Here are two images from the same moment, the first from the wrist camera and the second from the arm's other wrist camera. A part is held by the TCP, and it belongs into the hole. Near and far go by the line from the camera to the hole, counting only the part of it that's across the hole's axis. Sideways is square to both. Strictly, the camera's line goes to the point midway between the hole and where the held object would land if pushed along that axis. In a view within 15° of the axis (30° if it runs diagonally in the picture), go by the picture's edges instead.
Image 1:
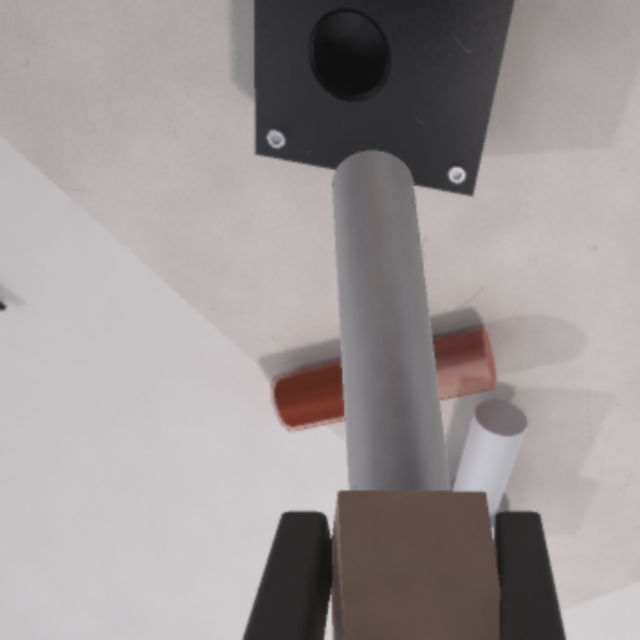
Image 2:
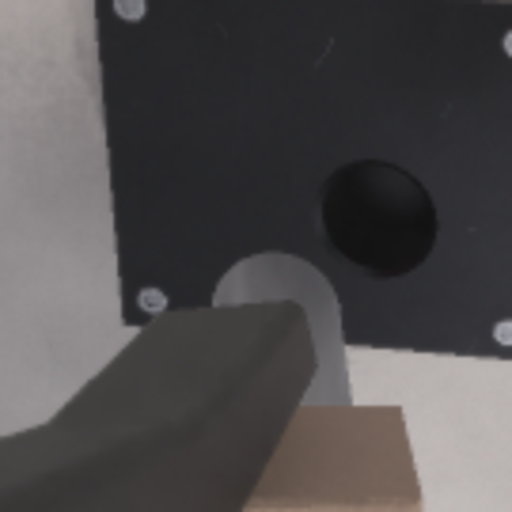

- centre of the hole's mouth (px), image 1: (349, 57)
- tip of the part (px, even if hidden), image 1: (372, 180)
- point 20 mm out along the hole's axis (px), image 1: (341, 88)
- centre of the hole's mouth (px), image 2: (375, 220)
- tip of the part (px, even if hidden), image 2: (276, 310)
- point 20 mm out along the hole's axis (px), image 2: (351, 264)
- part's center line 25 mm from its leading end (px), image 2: (276, 365)
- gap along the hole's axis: 62.6 mm
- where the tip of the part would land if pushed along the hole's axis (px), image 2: (368, 159)
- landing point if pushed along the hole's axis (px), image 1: (391, 61)
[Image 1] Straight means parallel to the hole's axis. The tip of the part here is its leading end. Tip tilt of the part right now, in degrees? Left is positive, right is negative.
+10°
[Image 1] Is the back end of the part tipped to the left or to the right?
right
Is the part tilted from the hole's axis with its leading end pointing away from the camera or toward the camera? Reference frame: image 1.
toward
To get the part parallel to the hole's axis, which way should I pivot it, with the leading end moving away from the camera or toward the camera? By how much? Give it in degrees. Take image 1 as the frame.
away, 12°
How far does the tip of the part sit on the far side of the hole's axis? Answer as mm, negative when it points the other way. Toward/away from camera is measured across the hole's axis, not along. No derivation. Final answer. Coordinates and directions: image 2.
-8.3
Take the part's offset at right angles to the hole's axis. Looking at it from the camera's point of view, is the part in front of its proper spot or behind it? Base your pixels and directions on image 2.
front
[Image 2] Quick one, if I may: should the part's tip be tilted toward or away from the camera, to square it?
Toward
